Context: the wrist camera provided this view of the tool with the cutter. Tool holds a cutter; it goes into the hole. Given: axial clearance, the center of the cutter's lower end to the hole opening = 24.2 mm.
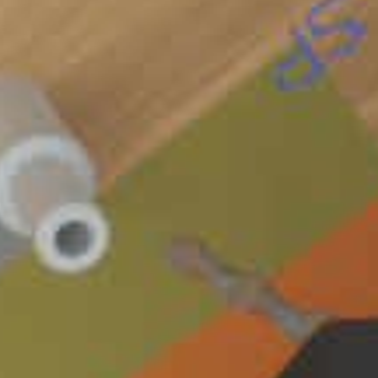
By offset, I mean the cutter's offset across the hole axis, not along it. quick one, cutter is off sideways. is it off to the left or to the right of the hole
to the right

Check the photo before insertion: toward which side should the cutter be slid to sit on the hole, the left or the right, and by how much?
The left, 2.6 mm

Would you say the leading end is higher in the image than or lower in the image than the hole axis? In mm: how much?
Higher, 8.4 mm

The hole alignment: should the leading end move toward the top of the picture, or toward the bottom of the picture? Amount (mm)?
Down, 8.4 mm

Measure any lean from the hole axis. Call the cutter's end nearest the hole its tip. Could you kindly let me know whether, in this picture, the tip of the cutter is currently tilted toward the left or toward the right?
The tip is tilted toward the left.

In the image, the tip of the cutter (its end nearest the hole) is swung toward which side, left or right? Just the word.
left
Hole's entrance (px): x=73, y=239
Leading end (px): x=176, y=245
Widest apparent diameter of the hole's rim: 40 px
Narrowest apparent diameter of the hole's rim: 36 px
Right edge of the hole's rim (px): x=93, y=239
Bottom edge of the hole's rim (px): x=71, y=257
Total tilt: 16°
